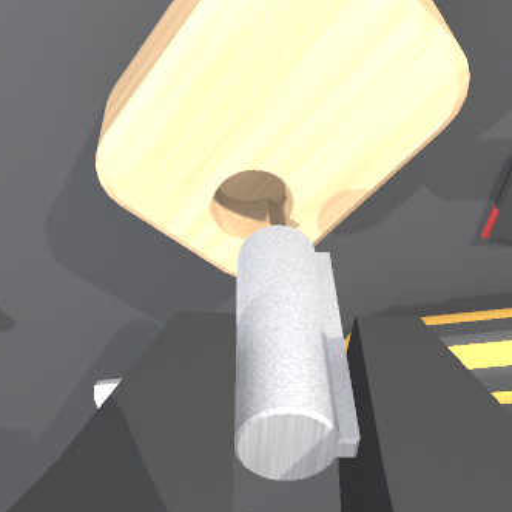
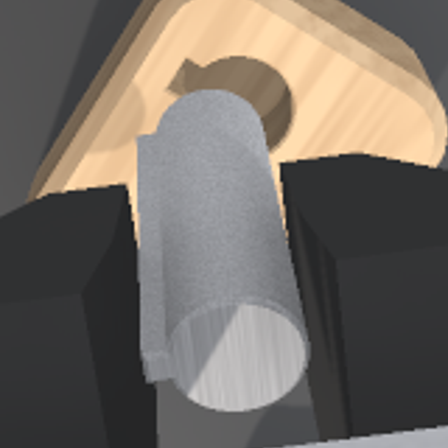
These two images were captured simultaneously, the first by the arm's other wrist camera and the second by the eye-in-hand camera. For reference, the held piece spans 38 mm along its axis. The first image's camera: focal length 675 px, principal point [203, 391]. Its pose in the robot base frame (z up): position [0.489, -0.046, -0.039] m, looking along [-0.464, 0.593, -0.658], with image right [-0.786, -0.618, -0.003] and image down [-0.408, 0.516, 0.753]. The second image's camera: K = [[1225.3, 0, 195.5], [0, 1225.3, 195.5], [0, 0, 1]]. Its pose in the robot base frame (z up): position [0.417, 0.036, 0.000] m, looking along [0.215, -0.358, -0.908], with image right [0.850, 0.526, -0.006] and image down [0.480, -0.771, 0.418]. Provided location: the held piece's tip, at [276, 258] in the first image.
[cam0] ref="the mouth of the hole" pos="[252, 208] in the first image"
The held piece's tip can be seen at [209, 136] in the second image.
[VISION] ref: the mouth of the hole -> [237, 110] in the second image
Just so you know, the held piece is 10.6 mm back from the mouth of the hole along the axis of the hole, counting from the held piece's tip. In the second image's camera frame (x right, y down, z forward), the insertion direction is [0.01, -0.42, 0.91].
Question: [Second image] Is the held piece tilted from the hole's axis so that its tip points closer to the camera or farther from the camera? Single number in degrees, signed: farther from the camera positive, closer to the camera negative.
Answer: -6
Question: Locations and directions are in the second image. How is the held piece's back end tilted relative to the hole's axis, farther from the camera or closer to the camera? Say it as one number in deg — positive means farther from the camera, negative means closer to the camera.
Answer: 6
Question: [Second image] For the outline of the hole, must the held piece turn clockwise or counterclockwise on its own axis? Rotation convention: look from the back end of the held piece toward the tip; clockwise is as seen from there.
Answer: Clockwise
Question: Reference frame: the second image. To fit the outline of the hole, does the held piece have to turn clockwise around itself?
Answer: Yes
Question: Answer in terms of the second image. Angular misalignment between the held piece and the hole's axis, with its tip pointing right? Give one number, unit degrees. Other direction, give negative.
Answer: -3
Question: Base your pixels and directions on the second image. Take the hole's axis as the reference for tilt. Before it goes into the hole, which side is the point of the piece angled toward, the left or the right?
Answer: It's angled toward the left.
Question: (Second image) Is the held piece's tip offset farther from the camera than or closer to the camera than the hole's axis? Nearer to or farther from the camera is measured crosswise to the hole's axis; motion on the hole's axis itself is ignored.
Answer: Closer
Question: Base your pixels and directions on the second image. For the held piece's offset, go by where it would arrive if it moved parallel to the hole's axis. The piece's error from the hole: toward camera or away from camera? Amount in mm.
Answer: Toward camera, 1.2 mm.
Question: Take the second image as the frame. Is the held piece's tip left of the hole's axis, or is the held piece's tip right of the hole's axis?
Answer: Left
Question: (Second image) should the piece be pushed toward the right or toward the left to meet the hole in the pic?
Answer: toward the right
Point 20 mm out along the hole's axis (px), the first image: [259, 293]
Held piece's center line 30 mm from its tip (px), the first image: [284, 399]
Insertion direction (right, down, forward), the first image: [0.00, -0.75, 0.66]
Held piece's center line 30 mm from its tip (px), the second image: [231, 303]
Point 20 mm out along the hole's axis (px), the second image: [242, 182]
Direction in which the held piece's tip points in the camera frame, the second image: [-0.05, -0.51, 0.86]
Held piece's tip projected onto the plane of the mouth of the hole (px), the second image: [209, 101]
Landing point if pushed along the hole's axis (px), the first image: [271, 216]
